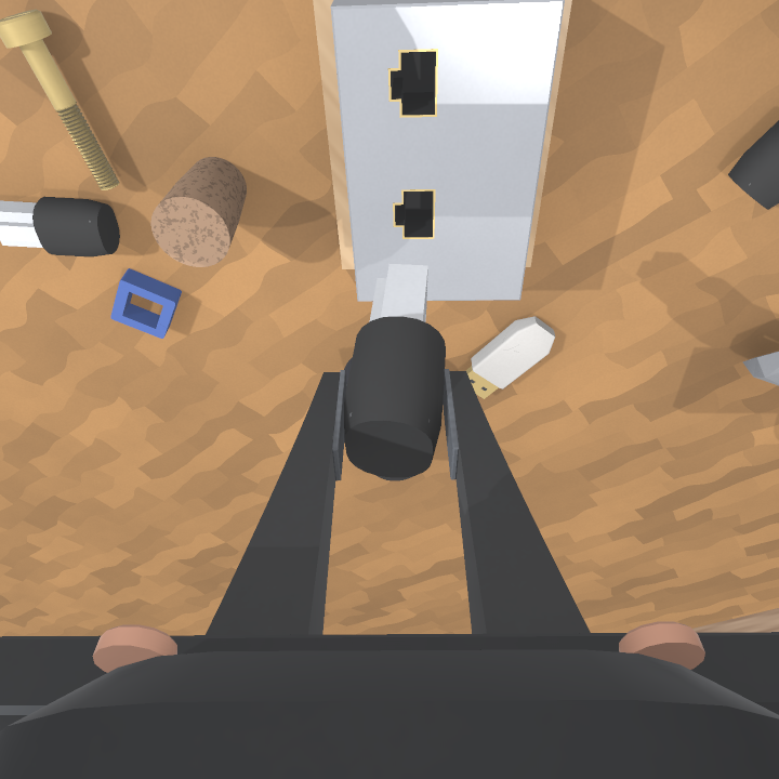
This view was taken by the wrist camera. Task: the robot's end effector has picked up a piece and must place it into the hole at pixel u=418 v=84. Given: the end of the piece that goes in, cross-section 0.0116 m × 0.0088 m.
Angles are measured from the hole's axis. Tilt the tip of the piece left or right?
Left

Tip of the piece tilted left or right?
Right

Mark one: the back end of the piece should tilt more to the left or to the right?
right

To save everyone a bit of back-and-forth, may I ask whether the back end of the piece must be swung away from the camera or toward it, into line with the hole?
Toward

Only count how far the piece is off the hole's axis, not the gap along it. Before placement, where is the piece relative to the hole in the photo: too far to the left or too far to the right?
It's too far to the left.

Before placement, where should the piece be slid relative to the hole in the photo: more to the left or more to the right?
It should be slid more to the right.

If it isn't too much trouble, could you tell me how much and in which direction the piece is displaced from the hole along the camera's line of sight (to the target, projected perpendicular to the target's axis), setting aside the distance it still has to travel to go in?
20 mm away from the camera
